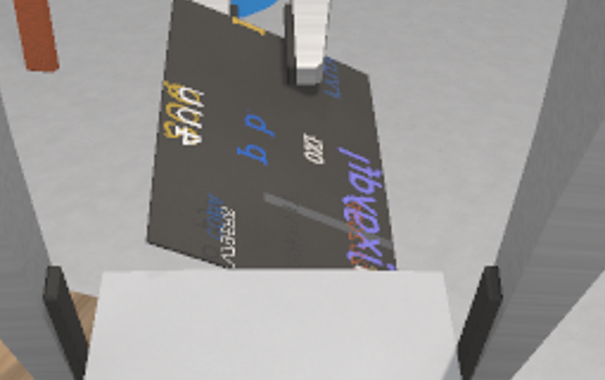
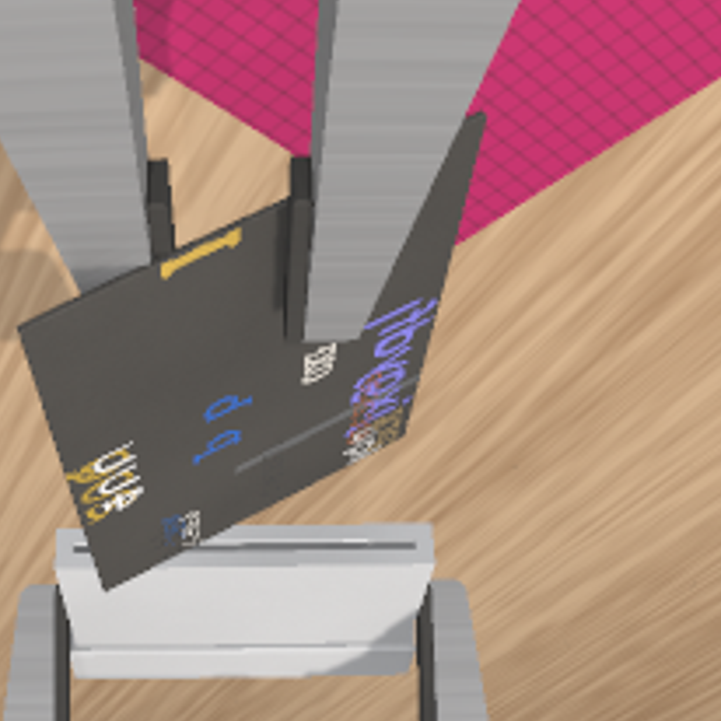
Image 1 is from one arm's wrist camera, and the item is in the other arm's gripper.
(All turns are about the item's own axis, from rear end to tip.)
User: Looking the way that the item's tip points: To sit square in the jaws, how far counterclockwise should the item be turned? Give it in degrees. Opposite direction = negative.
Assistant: -28
